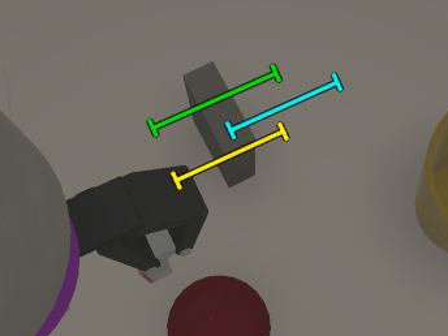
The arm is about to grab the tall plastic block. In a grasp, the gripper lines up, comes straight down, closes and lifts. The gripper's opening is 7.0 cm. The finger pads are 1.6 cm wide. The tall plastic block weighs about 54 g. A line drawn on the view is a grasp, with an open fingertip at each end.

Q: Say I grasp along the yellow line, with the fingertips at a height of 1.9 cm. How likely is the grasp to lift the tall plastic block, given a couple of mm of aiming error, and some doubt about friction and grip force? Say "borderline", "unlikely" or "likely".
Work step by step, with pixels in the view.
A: Open fingertips: (176, 180) and (283, 131)
Way in: clear.
The fingers overlap it by 4.9 cm from their tips.
Width at the pads: 1.7 cm
Once gripped, the pads press on it head-on.
Weight: about 54 g
Center of mass: (221, 129), 1.2 cm horizontally from the middle of where it's gripped
The pads can hold that.
Answer: likely
